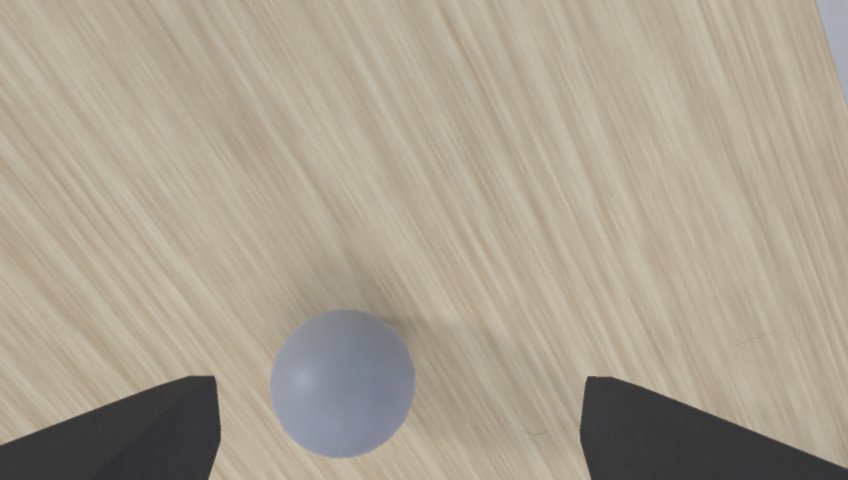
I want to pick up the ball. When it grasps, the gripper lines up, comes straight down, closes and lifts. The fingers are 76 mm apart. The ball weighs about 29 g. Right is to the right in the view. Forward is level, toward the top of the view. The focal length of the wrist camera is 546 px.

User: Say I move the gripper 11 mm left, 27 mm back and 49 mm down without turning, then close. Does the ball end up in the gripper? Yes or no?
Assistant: Yes
